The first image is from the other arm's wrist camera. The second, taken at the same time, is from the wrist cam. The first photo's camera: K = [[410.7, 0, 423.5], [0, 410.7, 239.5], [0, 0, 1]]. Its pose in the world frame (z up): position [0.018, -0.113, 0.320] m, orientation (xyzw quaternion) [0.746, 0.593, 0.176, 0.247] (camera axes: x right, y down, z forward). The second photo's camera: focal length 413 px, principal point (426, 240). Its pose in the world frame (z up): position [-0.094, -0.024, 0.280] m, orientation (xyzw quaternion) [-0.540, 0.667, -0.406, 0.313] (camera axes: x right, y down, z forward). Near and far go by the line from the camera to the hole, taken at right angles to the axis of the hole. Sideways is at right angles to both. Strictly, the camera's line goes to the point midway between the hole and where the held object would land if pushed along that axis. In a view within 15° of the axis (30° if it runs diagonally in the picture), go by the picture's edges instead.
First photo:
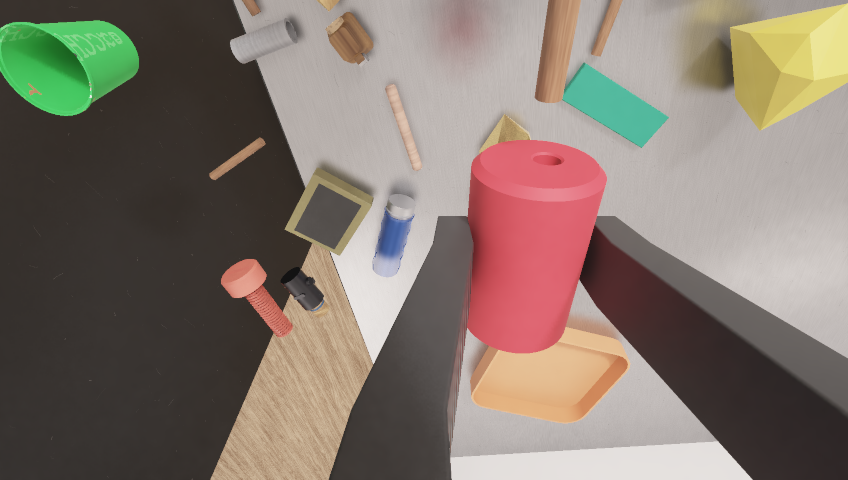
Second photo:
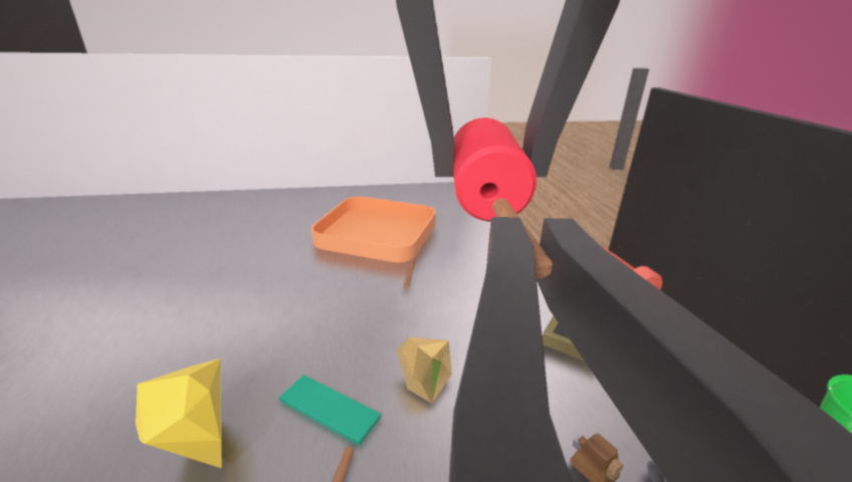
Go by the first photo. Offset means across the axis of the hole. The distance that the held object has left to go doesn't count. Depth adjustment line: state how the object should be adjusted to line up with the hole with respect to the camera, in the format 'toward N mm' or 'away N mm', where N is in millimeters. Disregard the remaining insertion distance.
away 1 mm

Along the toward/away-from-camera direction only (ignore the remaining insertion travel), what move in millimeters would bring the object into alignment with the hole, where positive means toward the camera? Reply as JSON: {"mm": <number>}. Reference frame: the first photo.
{"mm": -1}

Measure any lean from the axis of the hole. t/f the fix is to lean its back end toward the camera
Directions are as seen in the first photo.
false

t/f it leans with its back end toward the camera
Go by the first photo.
true

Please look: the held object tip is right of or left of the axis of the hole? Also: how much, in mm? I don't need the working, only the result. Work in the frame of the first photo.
3 mm left

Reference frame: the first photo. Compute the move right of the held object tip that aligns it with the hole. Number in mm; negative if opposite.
+3

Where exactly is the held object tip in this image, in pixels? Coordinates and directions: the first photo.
(548, 97)

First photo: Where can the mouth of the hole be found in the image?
(547, 158)

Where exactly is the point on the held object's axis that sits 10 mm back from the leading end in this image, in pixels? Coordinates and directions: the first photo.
(555, 57)

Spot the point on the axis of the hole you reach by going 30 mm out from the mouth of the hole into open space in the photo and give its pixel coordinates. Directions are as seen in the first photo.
(568, 43)

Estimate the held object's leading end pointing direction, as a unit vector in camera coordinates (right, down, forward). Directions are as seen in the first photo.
[0.04, 0.75, 0.66]

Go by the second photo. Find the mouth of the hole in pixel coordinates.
(489, 191)

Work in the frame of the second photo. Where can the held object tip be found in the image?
(500, 206)

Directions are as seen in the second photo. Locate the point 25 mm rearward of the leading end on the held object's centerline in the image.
(513, 226)

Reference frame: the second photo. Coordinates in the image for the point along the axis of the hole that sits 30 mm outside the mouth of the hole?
(498, 219)

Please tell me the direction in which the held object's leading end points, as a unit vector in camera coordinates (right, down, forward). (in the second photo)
[-0.02, -0.37, 0.93]

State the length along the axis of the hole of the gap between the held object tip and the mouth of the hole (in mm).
17

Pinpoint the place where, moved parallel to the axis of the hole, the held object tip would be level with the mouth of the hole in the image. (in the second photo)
(495, 191)

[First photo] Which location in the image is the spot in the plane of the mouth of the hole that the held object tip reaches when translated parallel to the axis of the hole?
(537, 158)
